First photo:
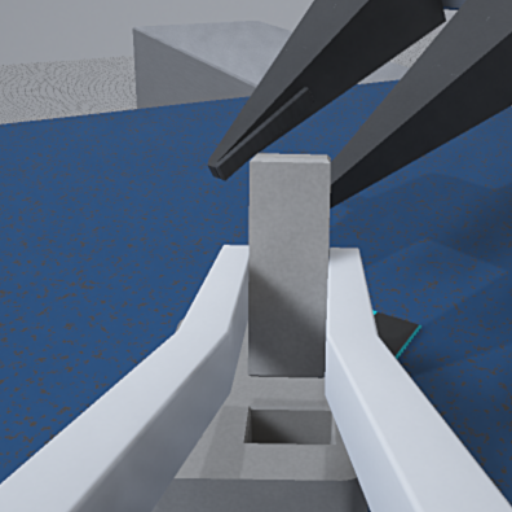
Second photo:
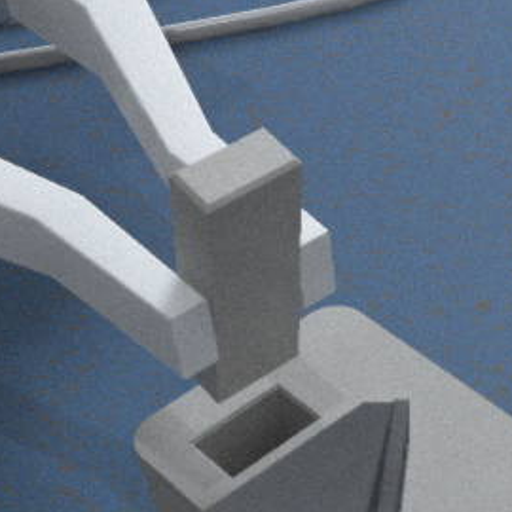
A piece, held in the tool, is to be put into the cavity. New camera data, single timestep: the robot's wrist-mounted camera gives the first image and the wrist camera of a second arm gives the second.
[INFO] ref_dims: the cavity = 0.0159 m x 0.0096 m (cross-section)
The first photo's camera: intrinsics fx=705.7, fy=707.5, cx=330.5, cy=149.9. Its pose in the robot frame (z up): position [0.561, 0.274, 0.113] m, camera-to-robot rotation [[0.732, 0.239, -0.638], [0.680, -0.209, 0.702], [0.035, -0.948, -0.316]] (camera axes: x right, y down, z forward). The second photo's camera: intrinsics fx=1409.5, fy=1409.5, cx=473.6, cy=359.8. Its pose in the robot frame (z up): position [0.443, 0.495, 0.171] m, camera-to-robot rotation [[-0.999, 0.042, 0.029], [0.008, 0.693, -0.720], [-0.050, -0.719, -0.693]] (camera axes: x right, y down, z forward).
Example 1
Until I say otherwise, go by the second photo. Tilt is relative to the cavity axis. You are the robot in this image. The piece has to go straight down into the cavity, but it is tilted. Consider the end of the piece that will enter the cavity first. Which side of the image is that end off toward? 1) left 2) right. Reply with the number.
1
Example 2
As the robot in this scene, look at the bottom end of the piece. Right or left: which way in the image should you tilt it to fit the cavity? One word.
right
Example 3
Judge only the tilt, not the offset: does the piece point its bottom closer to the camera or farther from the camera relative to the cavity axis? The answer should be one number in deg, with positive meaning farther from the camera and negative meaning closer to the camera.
11
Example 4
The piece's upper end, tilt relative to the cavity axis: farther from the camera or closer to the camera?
closer
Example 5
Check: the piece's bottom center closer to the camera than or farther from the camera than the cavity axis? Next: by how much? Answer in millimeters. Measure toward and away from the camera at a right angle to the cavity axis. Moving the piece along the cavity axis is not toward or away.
farther, 0.8 mm
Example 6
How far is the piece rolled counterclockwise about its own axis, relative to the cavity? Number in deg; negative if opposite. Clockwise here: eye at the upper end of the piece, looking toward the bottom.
-2
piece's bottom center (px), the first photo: [288, 370]
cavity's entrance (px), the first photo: [290, 424]
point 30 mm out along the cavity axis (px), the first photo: [293, 284]
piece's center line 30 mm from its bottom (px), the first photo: [290, 209]
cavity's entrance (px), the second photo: [255, 430]
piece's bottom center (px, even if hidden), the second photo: [242, 365]
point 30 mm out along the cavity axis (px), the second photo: [219, 275]
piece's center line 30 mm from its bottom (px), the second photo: [237, 220]
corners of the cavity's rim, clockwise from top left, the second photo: [192, 442], [277, 386], [317, 417], [231, 476]
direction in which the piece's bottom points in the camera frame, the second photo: [-0.11, 0.60, 0.79]
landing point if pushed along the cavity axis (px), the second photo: [256, 425]
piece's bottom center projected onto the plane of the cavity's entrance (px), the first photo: [287, 426]
